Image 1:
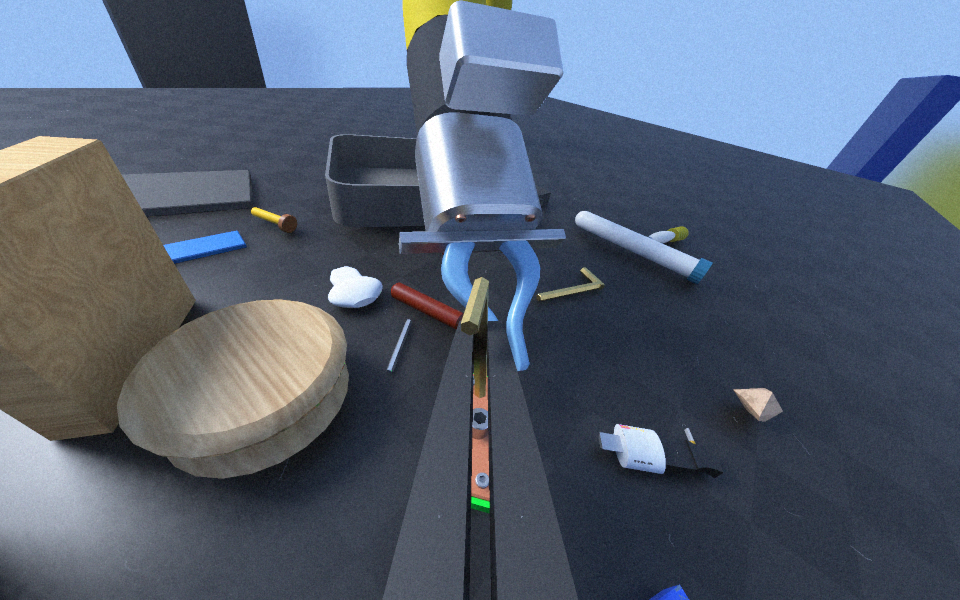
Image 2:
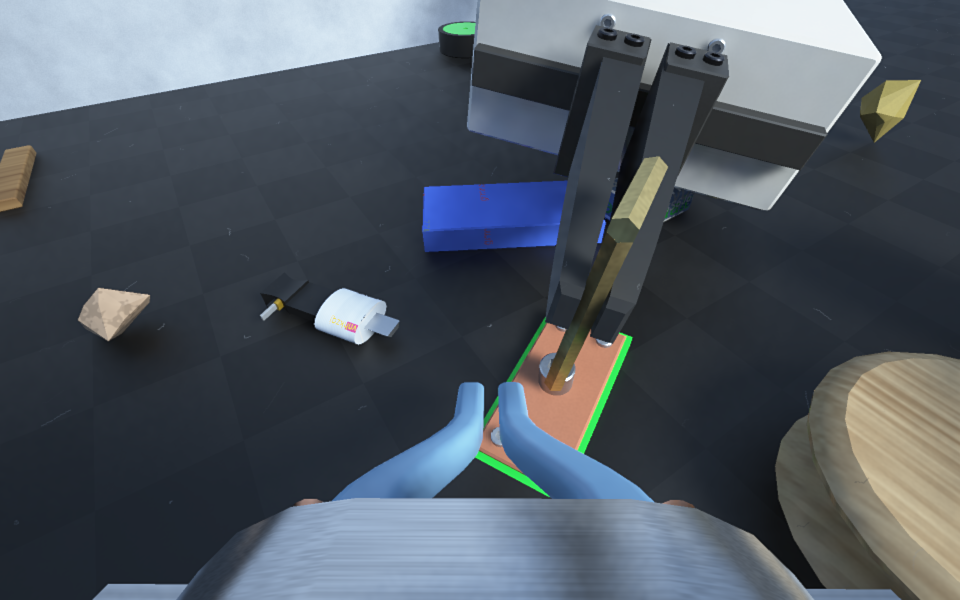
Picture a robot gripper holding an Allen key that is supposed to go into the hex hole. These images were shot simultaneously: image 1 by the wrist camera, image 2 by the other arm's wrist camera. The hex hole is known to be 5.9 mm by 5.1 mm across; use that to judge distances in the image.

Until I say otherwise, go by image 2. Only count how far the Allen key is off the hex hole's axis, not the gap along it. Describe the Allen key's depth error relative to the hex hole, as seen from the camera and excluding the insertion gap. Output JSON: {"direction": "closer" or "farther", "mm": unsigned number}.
{"direction": "closer", "mm": 8.7}
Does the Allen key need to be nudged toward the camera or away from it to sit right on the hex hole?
Away from it
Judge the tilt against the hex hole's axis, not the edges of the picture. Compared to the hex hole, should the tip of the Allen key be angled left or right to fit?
Right.
